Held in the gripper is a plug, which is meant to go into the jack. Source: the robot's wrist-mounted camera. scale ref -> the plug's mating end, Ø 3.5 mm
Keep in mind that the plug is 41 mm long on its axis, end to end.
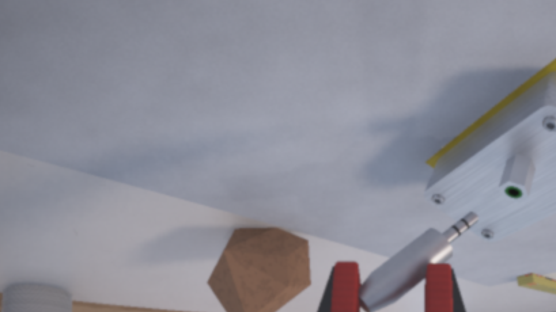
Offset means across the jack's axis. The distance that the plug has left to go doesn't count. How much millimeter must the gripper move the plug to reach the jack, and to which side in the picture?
8.6 mm to the right
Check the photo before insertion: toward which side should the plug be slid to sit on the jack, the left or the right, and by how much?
The right, 8.6 mm
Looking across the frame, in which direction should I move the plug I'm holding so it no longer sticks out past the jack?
To the right.
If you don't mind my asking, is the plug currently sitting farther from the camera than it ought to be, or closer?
closer
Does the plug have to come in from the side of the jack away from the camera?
No
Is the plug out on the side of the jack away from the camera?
No
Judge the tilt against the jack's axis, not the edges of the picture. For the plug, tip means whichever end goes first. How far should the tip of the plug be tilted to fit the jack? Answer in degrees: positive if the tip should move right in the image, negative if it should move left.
-28°
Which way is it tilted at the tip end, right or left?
right
